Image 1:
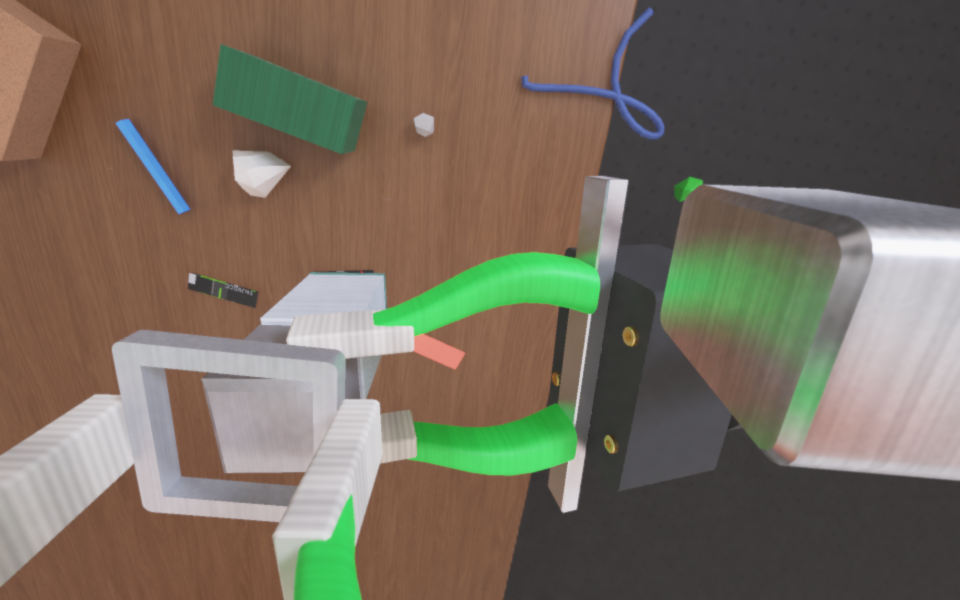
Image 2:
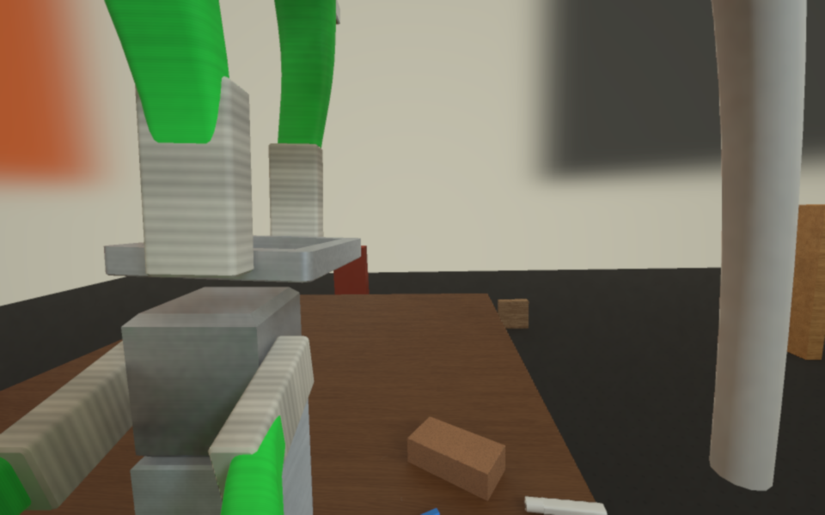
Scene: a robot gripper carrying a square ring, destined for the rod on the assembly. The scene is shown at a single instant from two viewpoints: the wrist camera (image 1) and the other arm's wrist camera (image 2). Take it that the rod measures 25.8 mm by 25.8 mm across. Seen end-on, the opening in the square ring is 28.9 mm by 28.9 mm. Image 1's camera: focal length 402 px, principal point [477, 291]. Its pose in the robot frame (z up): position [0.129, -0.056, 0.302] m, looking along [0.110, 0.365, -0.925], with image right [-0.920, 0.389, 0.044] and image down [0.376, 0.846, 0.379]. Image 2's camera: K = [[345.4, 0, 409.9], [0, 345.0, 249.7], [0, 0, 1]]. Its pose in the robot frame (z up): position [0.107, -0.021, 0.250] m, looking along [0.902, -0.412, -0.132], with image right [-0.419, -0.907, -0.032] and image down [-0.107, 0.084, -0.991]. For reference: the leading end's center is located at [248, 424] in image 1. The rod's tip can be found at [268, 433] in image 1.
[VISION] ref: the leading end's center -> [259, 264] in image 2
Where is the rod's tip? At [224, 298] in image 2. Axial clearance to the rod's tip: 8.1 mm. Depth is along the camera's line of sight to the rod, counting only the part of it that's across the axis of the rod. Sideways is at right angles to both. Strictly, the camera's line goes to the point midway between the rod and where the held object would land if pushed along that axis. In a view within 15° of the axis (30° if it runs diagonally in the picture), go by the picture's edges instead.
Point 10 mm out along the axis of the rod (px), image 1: [246, 468]
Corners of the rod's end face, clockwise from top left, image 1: [207, 392], [313, 392], [323, 471], [226, 472]
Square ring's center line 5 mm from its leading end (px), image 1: [234, 442]
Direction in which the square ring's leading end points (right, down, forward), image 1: [-0.01, -0.33, 0.94]
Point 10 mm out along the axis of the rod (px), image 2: [221, 254]
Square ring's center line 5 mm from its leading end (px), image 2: [259, 241]
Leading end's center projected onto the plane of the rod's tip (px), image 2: [261, 299]
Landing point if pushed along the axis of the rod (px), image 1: [266, 399]
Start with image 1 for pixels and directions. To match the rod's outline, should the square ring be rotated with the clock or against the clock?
against
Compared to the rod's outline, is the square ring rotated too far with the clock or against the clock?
with
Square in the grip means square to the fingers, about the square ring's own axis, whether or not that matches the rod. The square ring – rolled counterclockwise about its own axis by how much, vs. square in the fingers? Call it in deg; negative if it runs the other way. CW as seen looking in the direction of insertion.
-5.2
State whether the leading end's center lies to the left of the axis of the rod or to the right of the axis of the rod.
Left
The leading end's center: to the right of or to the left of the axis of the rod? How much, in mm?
4.4 mm left
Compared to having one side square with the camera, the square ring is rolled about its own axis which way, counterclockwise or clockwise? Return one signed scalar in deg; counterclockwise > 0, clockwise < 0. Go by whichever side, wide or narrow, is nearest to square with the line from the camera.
34.0
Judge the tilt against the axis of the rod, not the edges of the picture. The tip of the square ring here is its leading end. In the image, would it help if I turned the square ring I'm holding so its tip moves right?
No
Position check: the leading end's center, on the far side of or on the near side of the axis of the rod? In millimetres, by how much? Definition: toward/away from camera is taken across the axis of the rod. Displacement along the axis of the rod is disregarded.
7.9 mm to the near side
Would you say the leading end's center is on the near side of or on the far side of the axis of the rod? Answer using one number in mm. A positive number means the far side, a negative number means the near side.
-7.9
